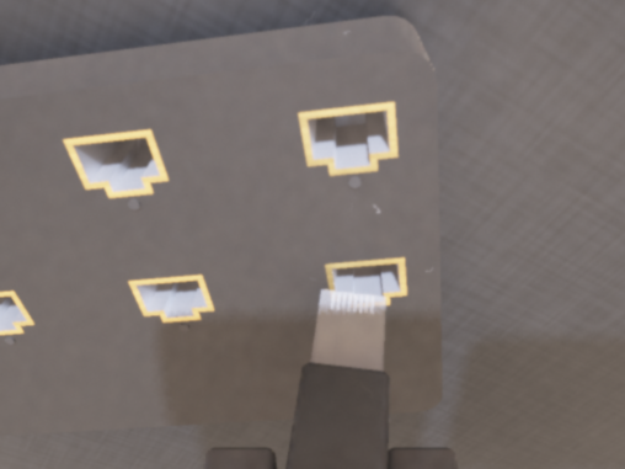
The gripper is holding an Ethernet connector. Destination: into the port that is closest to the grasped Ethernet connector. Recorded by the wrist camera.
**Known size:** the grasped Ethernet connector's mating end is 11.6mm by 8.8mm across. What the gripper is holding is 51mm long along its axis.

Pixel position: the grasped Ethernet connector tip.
x=353, y=302
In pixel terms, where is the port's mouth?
x=366, y=280
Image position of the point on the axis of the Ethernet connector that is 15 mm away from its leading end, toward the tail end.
x=345, y=382
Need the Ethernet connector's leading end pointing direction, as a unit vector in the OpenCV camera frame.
[0.13, -0.68, 0.72]
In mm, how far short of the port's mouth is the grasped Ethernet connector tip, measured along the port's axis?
2.9 mm
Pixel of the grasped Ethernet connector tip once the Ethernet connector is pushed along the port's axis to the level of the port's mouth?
x=352, y=290
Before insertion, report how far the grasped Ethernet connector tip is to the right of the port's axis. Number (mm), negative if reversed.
-2.8
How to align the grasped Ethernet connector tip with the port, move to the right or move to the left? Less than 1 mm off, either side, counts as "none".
Right
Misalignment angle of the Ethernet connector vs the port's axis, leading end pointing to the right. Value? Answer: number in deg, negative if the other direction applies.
7
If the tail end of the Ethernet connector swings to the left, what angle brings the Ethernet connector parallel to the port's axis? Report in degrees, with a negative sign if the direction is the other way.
-7
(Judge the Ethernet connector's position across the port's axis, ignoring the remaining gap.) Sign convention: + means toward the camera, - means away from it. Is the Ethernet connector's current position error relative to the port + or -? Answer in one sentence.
The error is -.
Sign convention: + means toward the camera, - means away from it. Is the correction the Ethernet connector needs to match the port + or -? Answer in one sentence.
The correction is +.
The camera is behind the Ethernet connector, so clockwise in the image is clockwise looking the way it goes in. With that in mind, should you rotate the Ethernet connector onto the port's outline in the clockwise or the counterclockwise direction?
Rotate it in the counterclockwise direction.
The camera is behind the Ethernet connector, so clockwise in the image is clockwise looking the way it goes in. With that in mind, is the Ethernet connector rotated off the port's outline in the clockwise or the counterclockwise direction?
It's rotated off in the clockwise direction.
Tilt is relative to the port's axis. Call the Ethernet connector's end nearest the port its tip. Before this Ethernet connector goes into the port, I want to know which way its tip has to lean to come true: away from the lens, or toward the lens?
Away from the lens
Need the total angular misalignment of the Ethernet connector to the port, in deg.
13
